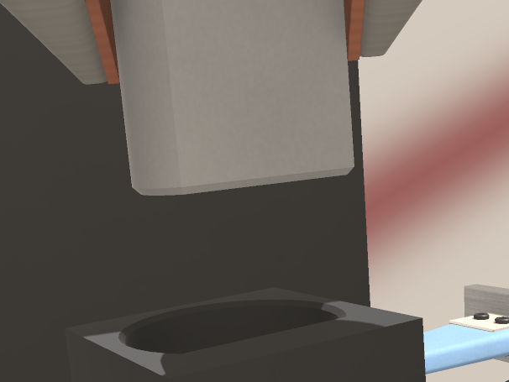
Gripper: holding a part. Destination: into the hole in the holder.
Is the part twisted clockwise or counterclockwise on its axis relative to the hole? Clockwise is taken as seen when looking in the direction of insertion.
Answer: Clockwise
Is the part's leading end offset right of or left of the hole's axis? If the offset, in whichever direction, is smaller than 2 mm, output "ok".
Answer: Right
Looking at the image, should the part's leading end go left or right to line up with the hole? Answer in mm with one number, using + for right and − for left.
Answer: -4.2
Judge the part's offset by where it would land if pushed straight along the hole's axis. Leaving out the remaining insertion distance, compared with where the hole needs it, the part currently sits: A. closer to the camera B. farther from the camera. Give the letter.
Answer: A
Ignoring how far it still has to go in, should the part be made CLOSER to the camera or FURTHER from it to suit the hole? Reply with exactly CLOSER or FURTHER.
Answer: FURTHER
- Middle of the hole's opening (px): [232, 323]
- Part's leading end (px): [243, 183]
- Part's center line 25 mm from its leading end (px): [229, 28]
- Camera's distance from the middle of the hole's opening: 14.9 cm
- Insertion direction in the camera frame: [0.09, 0.98, 0.19]
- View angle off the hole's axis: 77°
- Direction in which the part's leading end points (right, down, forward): [0.09, 0.98, 0.19]
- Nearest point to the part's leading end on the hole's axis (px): [218, 184]
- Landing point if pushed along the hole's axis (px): [256, 327]
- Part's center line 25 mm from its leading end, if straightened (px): [229, 28]
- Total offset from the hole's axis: 6.4 mm
